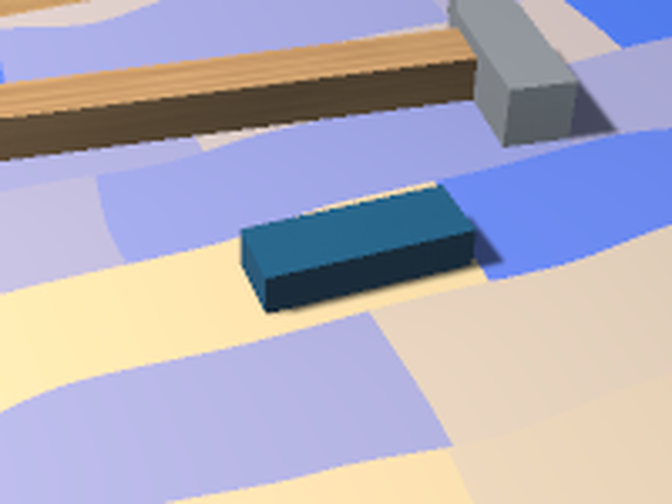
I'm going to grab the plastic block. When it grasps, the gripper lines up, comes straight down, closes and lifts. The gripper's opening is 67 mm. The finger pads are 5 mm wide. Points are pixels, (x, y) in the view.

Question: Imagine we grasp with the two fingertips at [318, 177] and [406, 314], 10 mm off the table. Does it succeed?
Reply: Yes
